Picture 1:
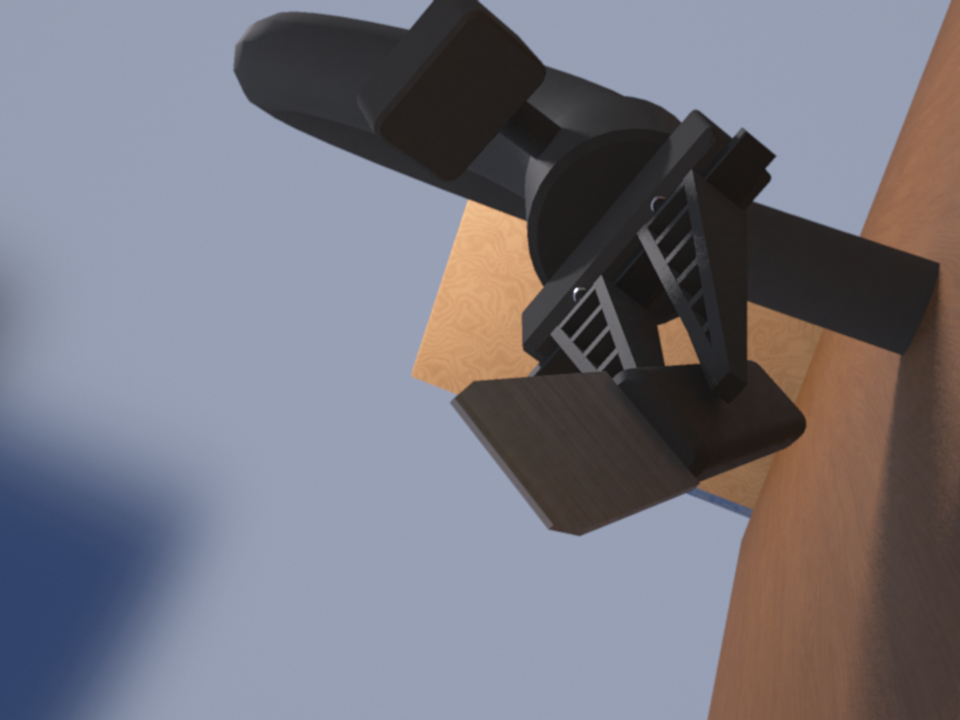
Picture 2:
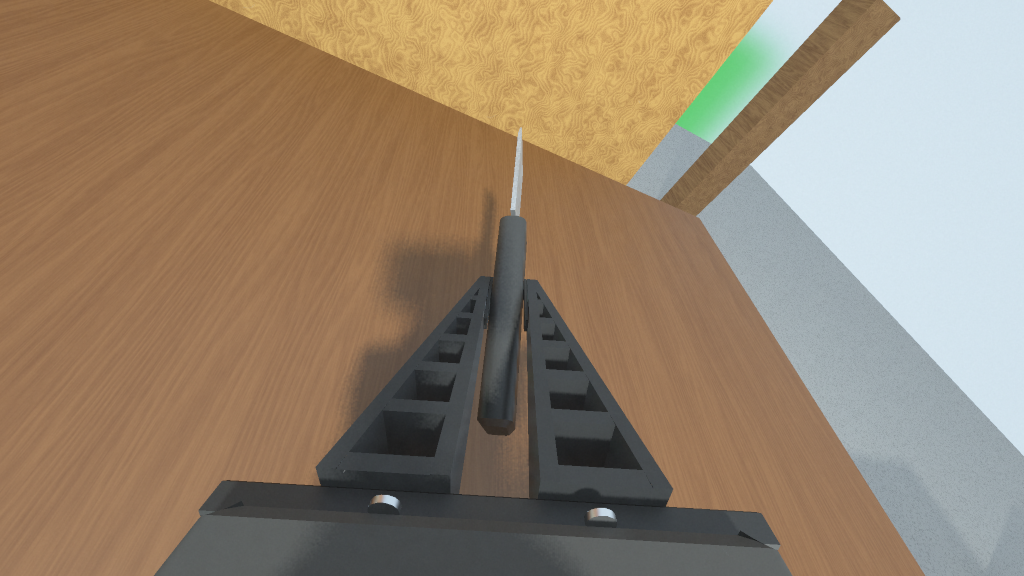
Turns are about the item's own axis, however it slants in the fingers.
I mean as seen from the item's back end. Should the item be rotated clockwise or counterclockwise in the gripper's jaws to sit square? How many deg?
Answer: 5° clockwise

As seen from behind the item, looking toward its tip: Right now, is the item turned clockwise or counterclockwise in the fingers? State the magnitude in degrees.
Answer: 5° counterclockwise

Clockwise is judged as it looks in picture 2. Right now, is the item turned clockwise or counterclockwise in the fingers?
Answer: counterclockwise
